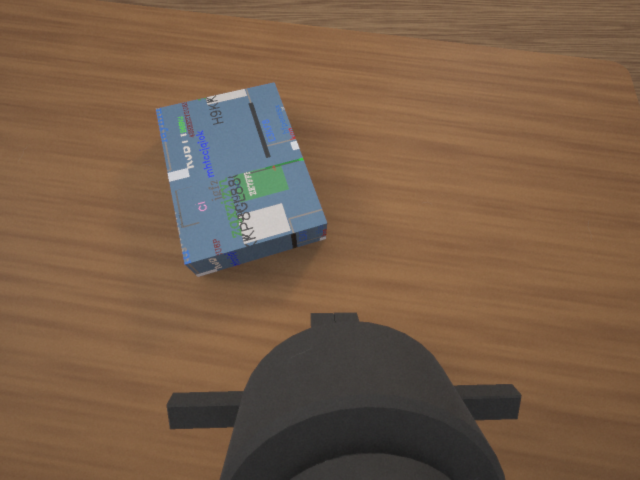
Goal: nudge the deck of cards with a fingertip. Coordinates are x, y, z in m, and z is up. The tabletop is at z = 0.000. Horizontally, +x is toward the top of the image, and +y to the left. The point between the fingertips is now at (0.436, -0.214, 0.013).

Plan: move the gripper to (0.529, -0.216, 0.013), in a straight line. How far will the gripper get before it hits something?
About 0.042 m

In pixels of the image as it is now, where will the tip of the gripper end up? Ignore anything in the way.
(334, 153)

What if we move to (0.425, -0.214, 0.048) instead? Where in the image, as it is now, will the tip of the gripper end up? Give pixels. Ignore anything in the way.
(340, 338)

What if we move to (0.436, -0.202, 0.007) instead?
(306, 323)

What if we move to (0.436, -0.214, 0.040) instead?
(337, 309)

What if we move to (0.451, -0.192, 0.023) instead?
(283, 283)
